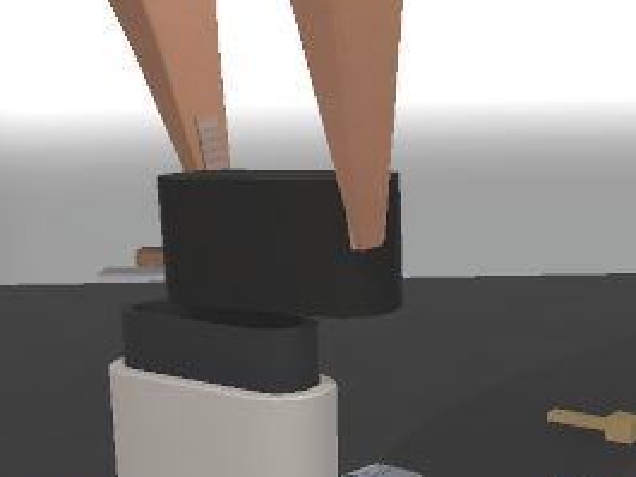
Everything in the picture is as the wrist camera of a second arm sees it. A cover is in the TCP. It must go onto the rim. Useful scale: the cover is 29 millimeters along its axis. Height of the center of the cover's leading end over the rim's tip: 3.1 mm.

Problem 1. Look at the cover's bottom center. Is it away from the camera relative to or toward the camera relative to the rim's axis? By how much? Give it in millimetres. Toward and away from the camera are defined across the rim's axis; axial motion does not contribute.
Hard to tell from this view: somewhere between 13.0 mm toward and 1.0 mm toward. I'd look again from closer, or from another side.

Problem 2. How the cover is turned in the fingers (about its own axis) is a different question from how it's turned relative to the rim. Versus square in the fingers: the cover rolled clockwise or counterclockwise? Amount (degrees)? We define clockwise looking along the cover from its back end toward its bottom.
23° counterclockwise

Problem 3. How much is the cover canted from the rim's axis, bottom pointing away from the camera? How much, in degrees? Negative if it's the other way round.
-1

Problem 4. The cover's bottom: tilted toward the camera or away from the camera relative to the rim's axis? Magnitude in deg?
1° toward

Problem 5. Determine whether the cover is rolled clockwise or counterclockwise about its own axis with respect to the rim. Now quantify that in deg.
5° counterclockwise

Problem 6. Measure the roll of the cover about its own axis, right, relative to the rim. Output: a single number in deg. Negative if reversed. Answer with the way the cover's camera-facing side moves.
5

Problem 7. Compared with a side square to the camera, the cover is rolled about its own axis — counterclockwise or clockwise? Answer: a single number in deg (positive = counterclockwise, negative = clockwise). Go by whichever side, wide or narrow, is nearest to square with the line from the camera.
-35

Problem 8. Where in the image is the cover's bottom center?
[281, 303]

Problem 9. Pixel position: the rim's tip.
[215, 314]

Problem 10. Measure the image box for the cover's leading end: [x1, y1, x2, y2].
[167, 289, 402, 318]

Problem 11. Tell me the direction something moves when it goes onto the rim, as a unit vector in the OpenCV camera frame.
[0.02, 0.96, 0.27]

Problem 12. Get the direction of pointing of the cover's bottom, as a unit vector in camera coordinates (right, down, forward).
[0.04, 0.97, 0.26]

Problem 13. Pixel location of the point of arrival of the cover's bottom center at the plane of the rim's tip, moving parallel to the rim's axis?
[281, 316]
